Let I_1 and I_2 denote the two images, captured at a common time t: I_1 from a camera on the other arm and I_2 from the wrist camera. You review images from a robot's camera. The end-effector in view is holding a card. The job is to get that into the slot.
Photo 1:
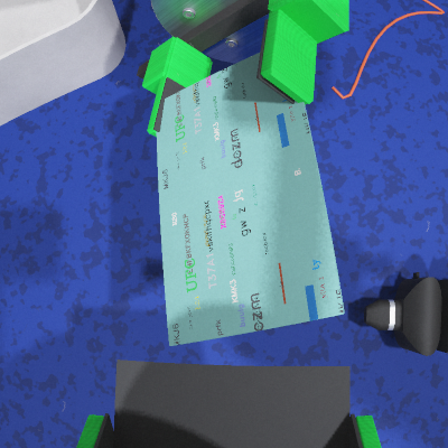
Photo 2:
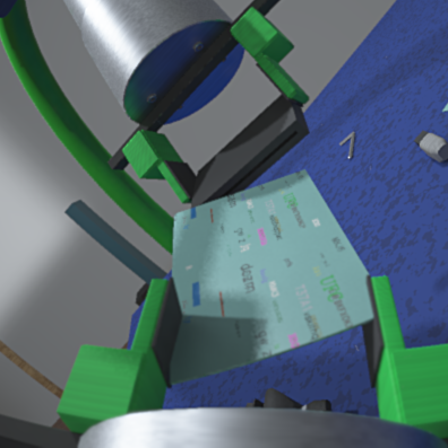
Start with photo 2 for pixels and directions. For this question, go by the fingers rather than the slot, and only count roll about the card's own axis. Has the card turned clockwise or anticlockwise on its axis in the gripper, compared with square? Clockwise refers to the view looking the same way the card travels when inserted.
anticlockwise
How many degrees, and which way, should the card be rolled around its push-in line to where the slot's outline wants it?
27° counterclockwise.
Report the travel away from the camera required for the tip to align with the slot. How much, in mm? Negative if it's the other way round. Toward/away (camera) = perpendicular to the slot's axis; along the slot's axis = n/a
-2.8
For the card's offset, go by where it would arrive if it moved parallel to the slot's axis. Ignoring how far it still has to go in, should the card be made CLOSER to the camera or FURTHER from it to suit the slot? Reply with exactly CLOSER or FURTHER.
CLOSER
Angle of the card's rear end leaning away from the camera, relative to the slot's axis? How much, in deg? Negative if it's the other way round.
-5
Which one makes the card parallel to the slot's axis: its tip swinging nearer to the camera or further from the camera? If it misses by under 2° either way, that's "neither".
nearer
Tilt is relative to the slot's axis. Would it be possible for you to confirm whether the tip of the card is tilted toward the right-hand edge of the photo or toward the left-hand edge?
It is tilted toward the left-hand edge.
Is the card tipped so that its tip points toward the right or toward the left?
Its tip points toward the left.
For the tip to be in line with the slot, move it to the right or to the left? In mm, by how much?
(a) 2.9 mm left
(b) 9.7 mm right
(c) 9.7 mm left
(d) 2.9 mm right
d
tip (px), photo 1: (248, 332)
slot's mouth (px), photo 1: (232, 365)
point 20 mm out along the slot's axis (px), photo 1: (234, 291)
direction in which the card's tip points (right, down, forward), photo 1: [0.12, 0.95, -0.30]
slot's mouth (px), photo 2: (247, 175)
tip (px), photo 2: (239, 193)
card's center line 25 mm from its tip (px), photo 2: (247, 224)
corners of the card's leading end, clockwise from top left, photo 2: (177, 212), (301, 170), (302, 172), (178, 214)
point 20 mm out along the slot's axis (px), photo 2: (247, 202)
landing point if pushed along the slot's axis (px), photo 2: (239, 181)
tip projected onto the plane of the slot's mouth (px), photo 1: (247, 366)
